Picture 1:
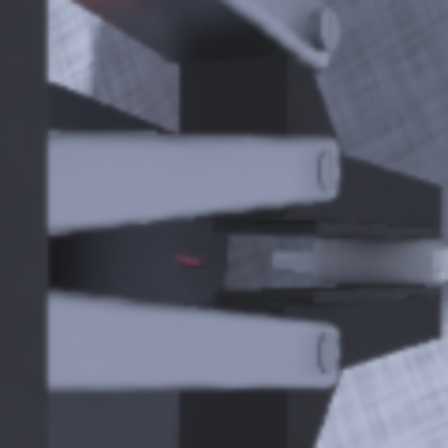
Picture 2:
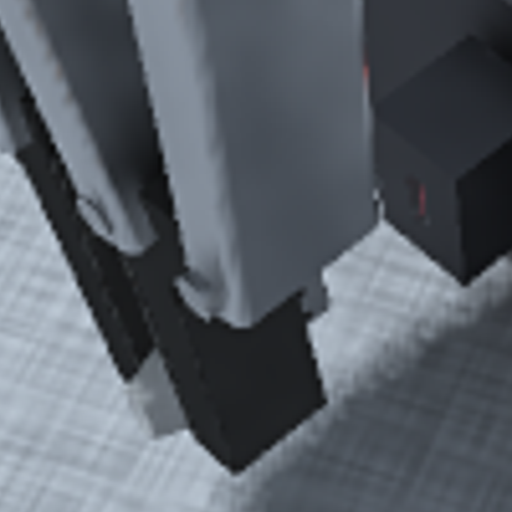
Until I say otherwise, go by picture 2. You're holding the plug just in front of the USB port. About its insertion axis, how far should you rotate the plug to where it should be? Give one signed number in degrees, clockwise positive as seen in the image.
+8°
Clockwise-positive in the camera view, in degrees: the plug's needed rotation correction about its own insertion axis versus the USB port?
8°
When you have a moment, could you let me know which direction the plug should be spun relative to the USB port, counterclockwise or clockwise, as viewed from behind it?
Clockwise
